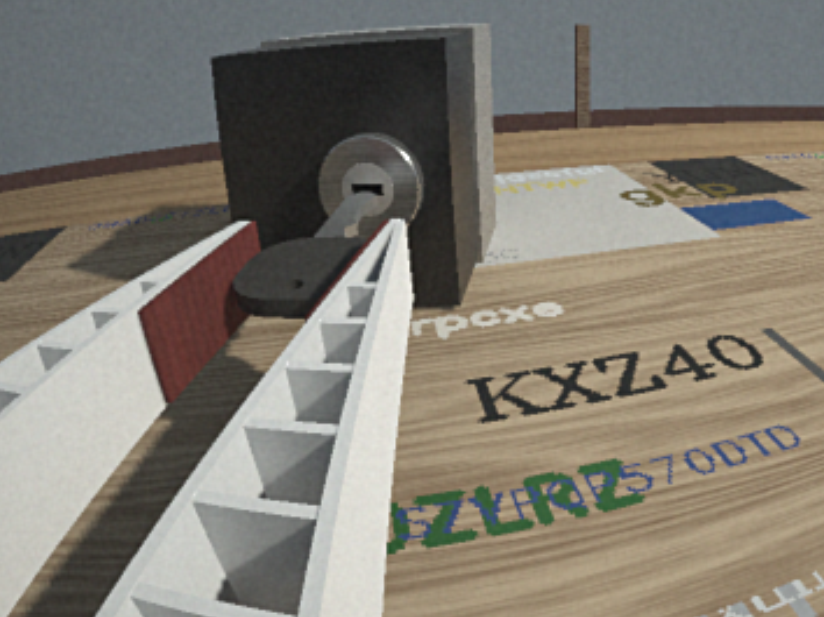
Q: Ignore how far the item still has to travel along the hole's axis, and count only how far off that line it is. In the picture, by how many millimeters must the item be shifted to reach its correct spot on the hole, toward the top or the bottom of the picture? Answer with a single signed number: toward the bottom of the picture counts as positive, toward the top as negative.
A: -1.1 mm
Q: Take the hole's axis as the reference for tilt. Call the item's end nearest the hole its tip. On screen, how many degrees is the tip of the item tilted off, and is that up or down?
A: 2.2°, up
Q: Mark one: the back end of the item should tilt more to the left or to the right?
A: left
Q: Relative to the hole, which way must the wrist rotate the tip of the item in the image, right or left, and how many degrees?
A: Right, 2.8 degrees
